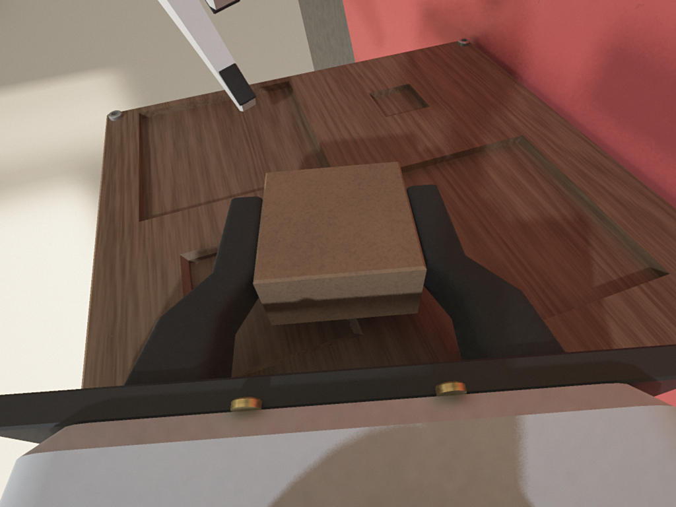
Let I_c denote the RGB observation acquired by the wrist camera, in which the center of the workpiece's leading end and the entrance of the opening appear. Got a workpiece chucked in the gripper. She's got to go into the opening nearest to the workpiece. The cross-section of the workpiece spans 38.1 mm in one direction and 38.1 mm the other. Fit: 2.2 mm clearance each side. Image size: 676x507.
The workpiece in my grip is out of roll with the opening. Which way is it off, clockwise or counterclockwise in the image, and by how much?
Clockwise, by 15°.
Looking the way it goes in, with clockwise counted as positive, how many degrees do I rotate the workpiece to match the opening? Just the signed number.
-15
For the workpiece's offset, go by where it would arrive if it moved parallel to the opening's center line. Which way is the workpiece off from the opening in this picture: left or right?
right
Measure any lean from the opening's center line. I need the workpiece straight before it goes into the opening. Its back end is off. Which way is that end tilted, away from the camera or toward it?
Away from the camera.
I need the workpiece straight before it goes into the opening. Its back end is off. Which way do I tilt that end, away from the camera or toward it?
Toward the camera.
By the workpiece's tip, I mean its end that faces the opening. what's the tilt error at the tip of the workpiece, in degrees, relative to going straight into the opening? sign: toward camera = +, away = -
+3°
